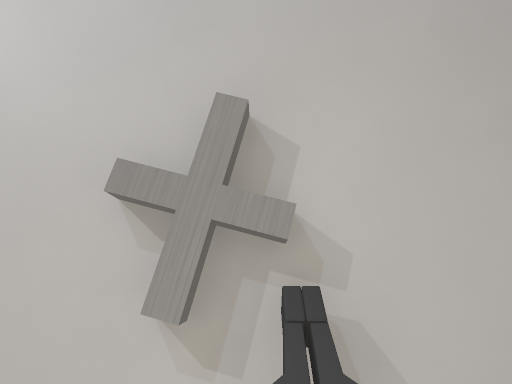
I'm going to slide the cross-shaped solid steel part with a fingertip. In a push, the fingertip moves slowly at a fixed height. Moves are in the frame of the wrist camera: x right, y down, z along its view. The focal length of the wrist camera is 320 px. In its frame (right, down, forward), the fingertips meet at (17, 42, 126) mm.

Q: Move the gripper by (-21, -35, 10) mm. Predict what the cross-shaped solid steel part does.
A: It slides, and turns counterclockwise by about 20° (seen from above).
